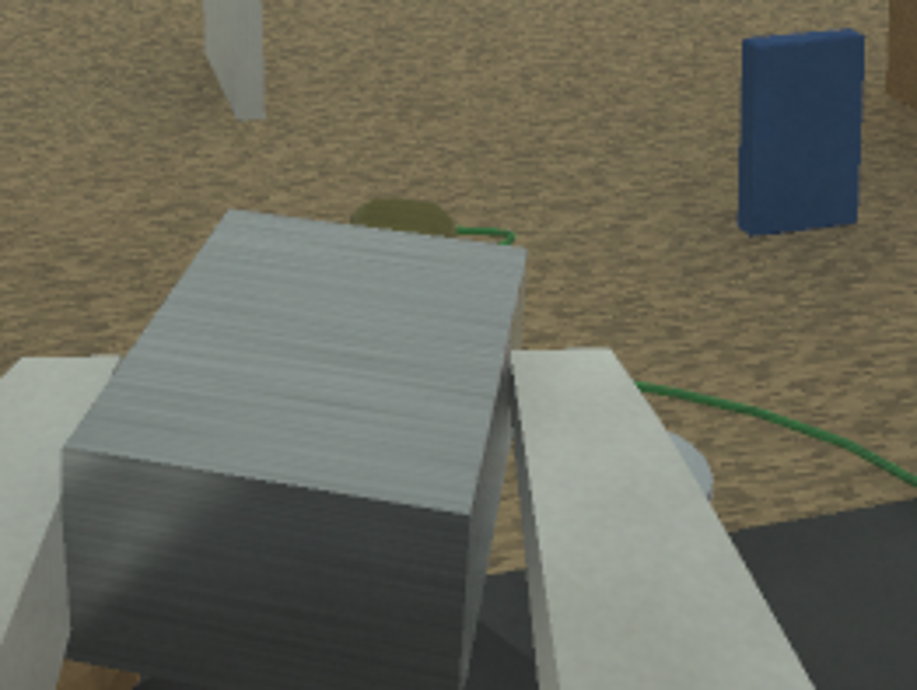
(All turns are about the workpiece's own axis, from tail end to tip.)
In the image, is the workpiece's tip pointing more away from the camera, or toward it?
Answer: Away

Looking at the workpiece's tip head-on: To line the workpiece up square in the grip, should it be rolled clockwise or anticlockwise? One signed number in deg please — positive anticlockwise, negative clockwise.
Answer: -4.2
